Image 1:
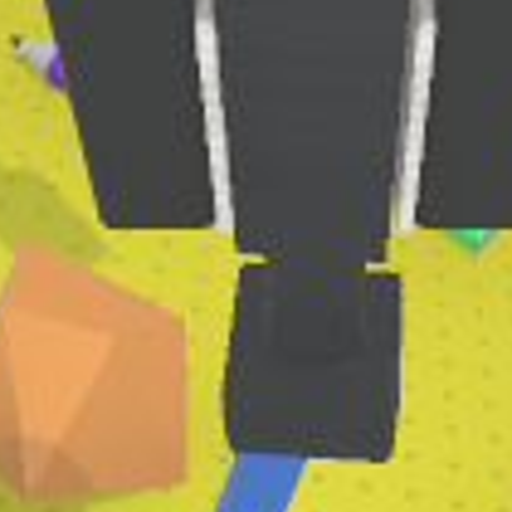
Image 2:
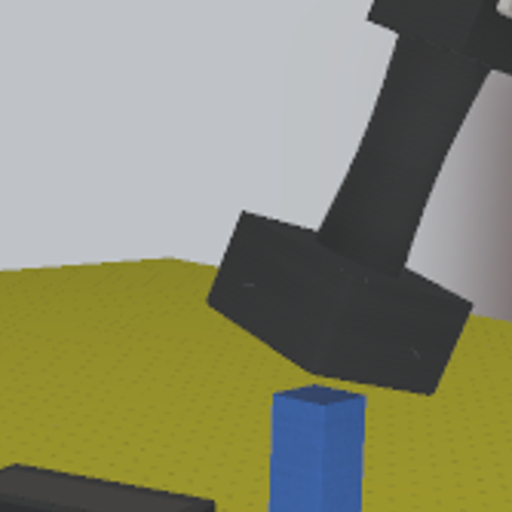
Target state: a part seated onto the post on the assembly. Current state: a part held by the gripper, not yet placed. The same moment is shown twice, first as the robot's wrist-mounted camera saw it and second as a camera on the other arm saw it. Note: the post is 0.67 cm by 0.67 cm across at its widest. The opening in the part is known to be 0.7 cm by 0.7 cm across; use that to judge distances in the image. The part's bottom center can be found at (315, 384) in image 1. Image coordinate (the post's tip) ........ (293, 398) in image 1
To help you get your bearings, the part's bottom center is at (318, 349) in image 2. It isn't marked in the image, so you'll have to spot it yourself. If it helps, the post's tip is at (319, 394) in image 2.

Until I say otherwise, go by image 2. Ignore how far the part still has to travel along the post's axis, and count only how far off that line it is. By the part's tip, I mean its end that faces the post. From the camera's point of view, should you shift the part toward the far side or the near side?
The near side
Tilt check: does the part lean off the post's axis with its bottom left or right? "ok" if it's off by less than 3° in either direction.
Left
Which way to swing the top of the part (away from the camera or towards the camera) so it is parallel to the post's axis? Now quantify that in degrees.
1° away
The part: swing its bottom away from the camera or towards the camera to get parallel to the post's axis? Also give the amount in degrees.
1° towards
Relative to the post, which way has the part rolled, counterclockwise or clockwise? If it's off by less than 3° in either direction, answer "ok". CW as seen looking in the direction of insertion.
Clockwise
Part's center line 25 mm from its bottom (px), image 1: (315, 253)
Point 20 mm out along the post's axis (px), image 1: (342, 272)
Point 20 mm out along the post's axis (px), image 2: (326, 189)
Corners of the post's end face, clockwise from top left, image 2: (270, 393), (315, 384), (367, 395), (323, 405)
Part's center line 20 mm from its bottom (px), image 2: (398, 159)
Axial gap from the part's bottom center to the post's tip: 4.1 mm
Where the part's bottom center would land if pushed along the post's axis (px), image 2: (316, 390)
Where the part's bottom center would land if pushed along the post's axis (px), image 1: (305, 408)
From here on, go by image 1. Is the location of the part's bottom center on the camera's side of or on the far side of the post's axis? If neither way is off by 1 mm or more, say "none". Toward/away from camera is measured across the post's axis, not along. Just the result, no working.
none
